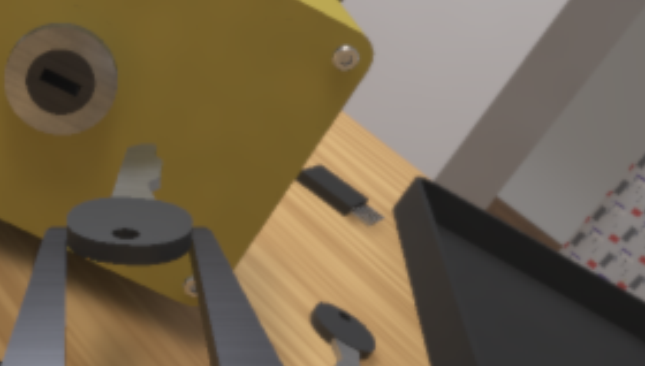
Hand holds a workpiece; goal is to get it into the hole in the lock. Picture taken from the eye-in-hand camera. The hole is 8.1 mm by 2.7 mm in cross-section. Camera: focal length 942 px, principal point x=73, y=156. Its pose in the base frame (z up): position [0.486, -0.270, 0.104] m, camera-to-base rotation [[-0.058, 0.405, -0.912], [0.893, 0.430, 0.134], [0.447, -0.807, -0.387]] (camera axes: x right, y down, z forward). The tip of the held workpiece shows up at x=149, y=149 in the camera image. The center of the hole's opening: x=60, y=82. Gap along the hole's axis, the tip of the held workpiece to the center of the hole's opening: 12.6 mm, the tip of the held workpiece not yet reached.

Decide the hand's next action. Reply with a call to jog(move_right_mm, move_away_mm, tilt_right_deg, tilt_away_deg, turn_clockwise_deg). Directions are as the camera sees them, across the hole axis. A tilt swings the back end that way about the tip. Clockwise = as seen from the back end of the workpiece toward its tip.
jog(-17.7, -7.2, 6, 6, 26)
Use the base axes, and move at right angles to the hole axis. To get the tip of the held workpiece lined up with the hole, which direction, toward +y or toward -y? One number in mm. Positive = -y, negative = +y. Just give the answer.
19.1
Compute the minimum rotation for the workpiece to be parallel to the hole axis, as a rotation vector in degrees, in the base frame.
[0, 3, 7]
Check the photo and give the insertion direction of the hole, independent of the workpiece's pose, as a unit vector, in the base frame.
[-1.00, 0.00, 0.00]
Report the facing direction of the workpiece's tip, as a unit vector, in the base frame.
[-0.99, 0.13, -0.05]
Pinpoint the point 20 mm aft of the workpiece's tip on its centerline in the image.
x=140, y=185
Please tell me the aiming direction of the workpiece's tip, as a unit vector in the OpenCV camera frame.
[0.15, -0.31, 0.94]
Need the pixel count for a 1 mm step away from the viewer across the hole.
4.9
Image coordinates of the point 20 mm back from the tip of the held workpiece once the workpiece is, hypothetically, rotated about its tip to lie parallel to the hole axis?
x=151, y=197
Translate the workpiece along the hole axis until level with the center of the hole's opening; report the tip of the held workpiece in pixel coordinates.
x=148, y=123
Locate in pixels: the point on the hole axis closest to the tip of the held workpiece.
x=55, y=105
